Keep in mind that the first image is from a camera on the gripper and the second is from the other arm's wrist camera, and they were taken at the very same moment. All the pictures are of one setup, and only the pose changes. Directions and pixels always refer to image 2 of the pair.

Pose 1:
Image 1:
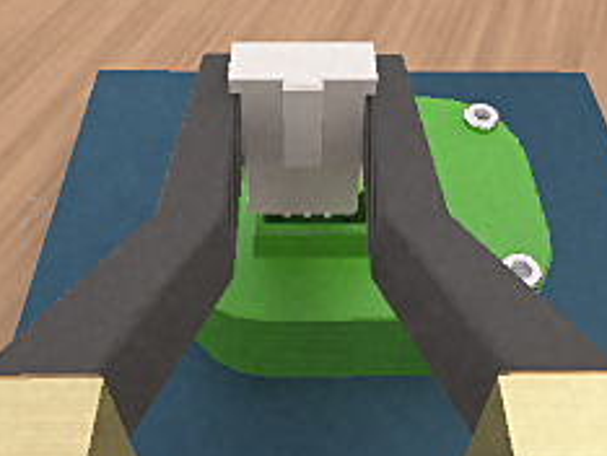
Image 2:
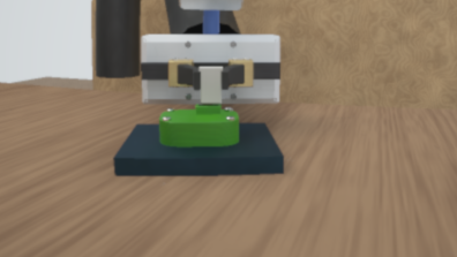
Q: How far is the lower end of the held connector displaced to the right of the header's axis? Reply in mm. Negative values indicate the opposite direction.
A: 2
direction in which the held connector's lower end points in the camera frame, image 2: [-0.01, 0.99, 0.10]

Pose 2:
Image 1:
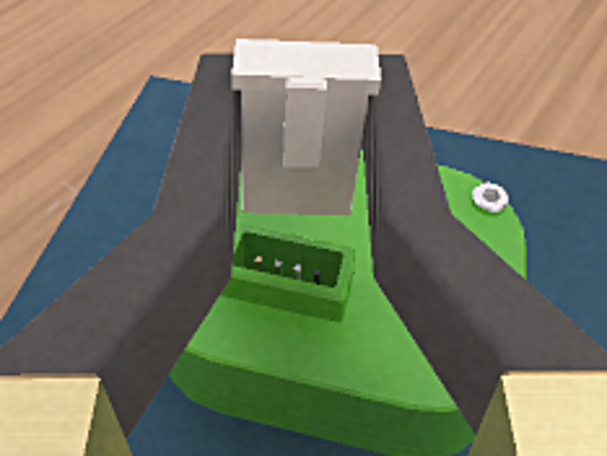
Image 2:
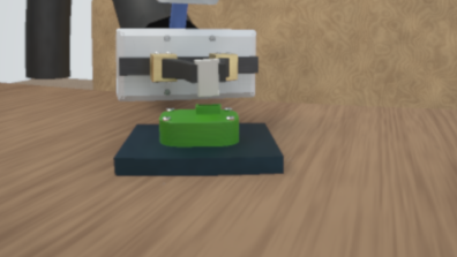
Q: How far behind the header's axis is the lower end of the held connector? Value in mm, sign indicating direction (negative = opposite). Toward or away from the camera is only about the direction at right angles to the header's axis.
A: -4
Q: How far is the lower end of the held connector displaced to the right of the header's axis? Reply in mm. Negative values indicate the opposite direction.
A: 0
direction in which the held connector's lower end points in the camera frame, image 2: [0.01, 0.99, 0.12]

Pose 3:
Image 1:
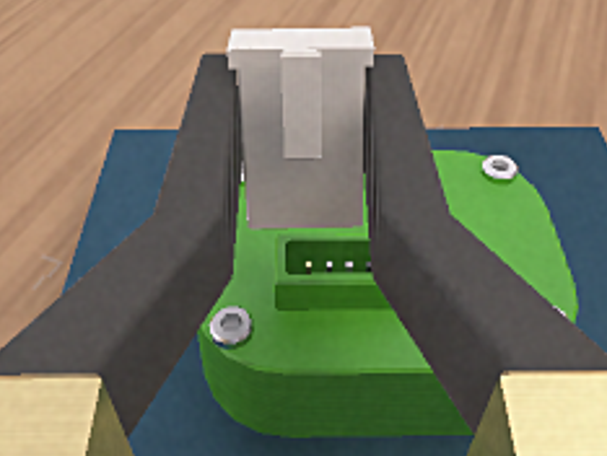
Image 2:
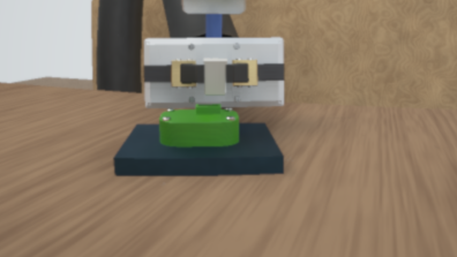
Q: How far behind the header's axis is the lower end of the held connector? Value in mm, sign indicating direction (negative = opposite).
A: 0
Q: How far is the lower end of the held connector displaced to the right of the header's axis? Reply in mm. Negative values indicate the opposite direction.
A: 4
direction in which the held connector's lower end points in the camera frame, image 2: [-0.06, 0.95, 0.30]

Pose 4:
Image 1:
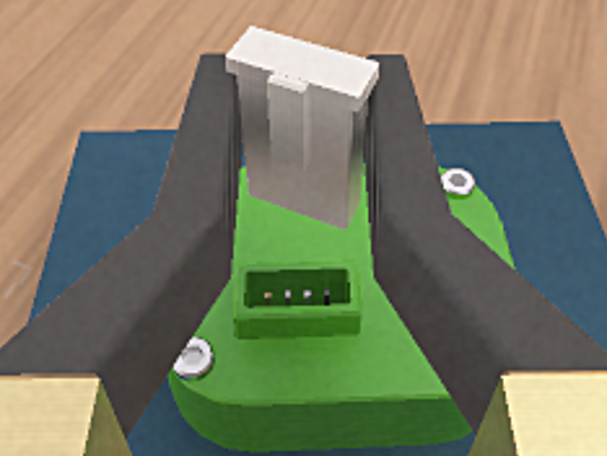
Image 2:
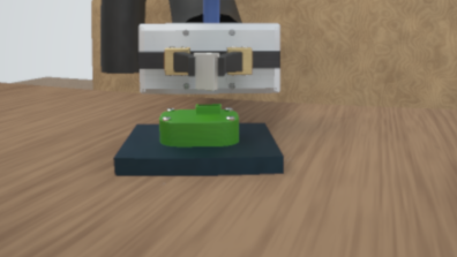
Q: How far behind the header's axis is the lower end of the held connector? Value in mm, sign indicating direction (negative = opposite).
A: -6
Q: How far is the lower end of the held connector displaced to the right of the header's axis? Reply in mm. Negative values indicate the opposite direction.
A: -1
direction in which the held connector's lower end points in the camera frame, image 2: [-0.02, 0.99, 0.10]

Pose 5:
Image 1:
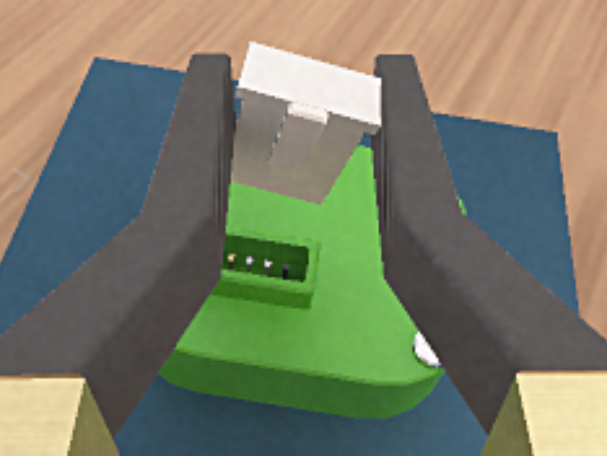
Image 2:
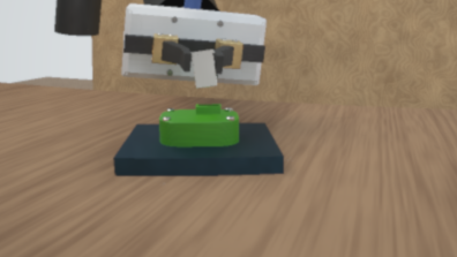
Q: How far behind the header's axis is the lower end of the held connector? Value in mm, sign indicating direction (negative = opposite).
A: -5
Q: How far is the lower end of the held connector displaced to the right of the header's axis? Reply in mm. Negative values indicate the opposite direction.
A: -1
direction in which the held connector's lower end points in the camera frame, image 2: [0.15, 0.99, -0.01]

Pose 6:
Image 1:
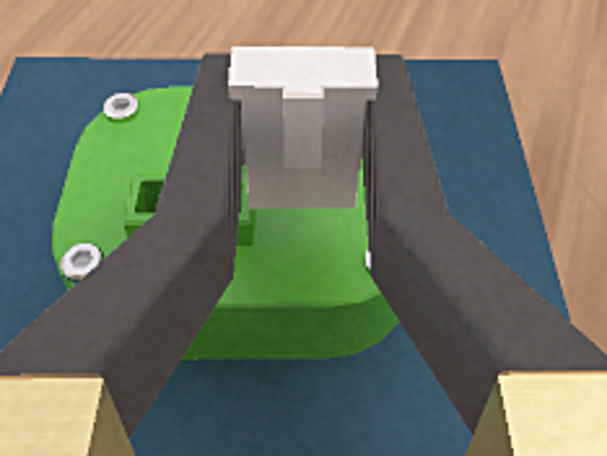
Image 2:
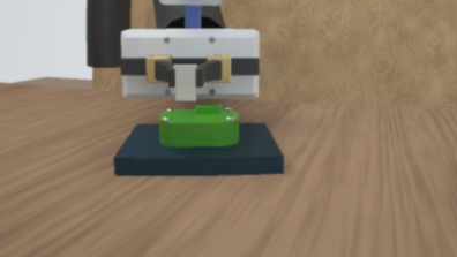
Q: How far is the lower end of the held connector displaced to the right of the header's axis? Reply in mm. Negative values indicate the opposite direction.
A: -14
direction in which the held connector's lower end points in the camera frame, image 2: [0.00, 1.00, 0.07]
